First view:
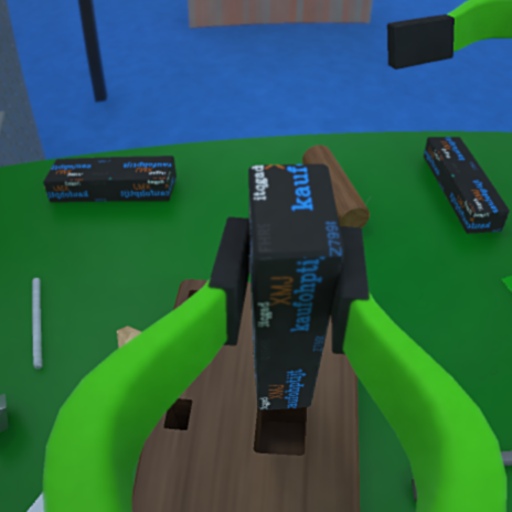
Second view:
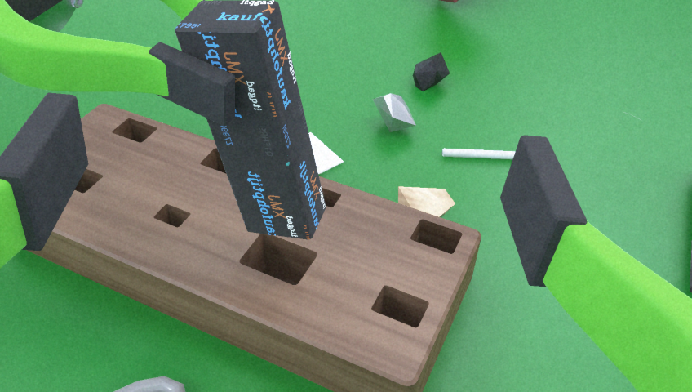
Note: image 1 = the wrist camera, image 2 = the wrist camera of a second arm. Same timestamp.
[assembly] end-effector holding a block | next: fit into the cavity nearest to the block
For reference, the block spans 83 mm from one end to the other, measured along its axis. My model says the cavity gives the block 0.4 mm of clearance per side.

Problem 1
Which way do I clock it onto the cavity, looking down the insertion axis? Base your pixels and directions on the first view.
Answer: Clockwise

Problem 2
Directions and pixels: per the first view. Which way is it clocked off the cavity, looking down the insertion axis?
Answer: Counterclockwise

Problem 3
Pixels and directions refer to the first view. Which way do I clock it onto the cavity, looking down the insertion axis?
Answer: Clockwise

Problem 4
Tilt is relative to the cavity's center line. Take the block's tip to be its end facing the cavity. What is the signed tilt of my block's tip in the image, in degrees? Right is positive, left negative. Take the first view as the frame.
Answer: -2°

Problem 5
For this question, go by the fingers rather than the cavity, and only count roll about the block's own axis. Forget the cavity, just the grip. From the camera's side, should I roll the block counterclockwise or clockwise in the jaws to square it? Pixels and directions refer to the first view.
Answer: clockwise

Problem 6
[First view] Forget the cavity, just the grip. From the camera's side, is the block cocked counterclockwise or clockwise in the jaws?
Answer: counterclockwise

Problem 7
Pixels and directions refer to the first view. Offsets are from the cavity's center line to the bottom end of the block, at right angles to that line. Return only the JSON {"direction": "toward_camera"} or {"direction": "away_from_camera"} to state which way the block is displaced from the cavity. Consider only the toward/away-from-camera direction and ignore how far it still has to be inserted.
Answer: {"direction": "away_from_camera"}

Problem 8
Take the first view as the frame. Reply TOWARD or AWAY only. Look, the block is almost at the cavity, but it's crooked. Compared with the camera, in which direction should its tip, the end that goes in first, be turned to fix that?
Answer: TOWARD
